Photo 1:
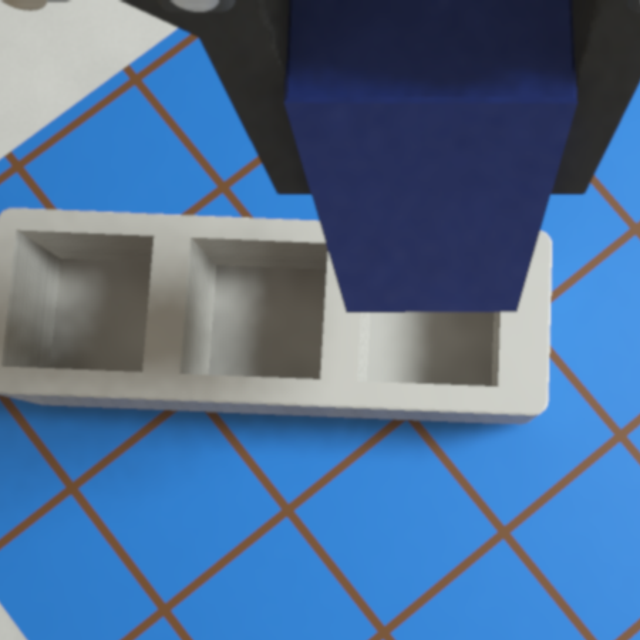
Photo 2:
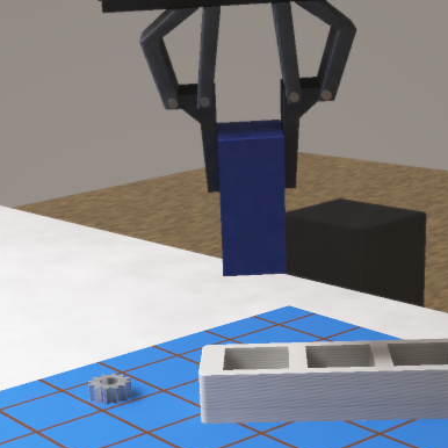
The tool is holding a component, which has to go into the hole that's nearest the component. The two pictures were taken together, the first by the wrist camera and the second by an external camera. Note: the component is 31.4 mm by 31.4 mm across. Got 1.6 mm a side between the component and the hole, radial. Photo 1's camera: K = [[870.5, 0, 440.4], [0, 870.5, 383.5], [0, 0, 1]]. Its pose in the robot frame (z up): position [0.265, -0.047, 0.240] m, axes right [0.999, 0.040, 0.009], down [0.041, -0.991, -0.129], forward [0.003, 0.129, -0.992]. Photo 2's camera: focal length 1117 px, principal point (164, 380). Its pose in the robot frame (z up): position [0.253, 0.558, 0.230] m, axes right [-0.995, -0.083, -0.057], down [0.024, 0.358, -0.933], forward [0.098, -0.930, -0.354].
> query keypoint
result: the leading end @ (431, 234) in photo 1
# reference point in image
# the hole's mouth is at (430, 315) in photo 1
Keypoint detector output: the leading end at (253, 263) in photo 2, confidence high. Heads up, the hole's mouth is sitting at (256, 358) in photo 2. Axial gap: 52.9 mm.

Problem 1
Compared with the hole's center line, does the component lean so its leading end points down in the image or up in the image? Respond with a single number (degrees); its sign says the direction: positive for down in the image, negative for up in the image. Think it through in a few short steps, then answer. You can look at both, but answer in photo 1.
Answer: Leading end at (431, 234)
50 mm back along its center line: (431, 78)
If it were straight, that would be at (430, 120)
The difference has a component of 43.3 px up in the image
At about 7.17 px/mm, that's 43.3 / 7.17 = 6.0 mm
Its top leans asin(6.0 / 50) = 7° that way, so its leading end points down in the image
=> 7

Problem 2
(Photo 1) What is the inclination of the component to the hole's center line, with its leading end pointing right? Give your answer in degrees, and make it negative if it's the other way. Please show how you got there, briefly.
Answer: Leading end at (431, 234)
50 mm back along its center line: (431, 78)
If it were straight, that would be at (430, 120)
The difference has a component of 0.3 px right
At about 7.56 px/mm, that's 0.3 / 7.56 = 0.0 mm
Its top leans asin(0.0 / 50) = 0° that way
=> 0

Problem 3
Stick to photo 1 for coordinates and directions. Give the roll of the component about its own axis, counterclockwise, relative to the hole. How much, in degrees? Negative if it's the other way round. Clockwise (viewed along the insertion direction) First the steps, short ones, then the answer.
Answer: Across its leading end, its midline runs from (350, 234) to (512, 234)
Matched to the hole, that would run from (350, 231) to (512, 237)
So it's rolled about 3° counterclockwise
=> 3

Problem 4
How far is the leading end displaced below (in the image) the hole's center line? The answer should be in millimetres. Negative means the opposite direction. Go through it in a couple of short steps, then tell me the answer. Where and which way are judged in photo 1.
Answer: Leading end at (431, 234), hole at (430, 315)
Gap along the axis ≈ 52.9 mm
Pushed straight in, it lands at (431, 297)
Its miss has a component of 17.1 px up in the image
Scale that way ≈ 3.94 px/mm
Offset = 17.1 / 3.94 = 4.3 mm
=> -4.3
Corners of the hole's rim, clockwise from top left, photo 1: (364, 244), (502, 250), (498, 387), (357, 381)
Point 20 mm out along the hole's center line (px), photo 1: (430, 296)
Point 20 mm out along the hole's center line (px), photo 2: (255, 322)
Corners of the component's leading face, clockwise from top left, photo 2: (223, 254), (281, 251), (285, 273), (224, 276)
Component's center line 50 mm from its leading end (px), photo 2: (250, 168)
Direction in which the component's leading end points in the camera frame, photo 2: [0.06, 0.88, 0.46]
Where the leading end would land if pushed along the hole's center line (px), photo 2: (256, 360)

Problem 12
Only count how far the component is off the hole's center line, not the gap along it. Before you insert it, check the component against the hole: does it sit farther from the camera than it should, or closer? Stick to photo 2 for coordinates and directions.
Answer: Closer

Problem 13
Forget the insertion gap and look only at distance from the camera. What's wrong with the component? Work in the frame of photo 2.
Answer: Too close to the camera.
